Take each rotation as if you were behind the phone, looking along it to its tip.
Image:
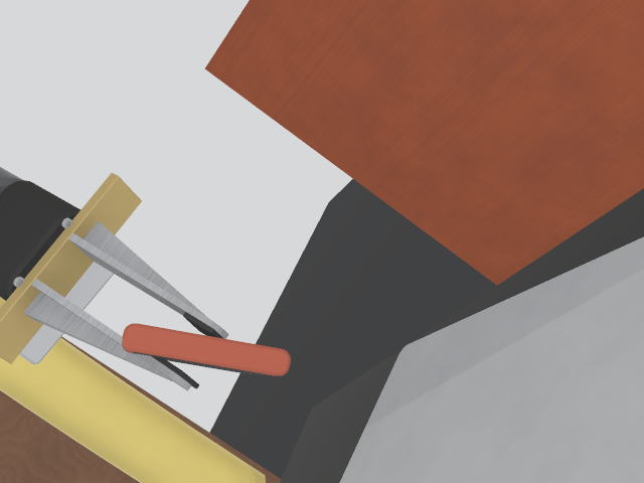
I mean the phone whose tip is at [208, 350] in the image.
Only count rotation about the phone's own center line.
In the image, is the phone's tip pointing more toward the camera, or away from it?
toward
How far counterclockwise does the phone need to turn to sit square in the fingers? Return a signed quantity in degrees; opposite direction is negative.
26.1
